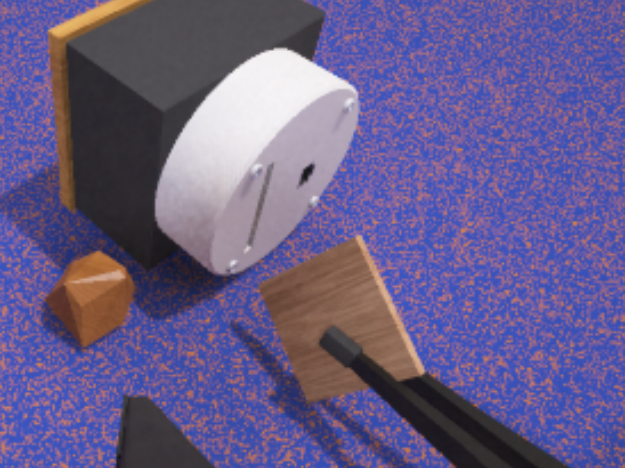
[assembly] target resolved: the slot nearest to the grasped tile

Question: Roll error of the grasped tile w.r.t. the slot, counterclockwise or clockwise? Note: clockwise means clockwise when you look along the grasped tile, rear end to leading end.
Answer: Clockwise

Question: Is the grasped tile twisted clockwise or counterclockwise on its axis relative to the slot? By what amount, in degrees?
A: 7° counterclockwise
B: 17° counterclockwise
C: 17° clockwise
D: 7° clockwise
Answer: C
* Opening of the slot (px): x=259, y=210

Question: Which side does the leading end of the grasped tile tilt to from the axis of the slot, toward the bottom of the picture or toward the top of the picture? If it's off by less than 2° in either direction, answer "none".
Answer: Up
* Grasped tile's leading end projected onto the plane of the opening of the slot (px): x=247, y=218
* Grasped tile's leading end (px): x=304, y=261
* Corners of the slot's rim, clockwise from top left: x=268, y=166, x=275, y=160, x=251, y=247, x=245, y=252

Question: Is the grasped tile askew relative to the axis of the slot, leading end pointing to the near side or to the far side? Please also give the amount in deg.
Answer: 8° to the near side

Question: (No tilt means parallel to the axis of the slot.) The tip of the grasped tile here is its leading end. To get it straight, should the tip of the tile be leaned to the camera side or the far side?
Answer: Lean it 8° to the far side.

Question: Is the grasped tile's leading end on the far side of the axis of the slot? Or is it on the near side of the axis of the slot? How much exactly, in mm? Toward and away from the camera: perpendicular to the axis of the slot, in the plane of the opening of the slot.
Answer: Unclear from this view: probably between 15.0 mm to the near side and 2.0 mm to the near side. A closer look or another angle would help.
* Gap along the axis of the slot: 33.1 mm
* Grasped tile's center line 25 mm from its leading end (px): x=328, y=315
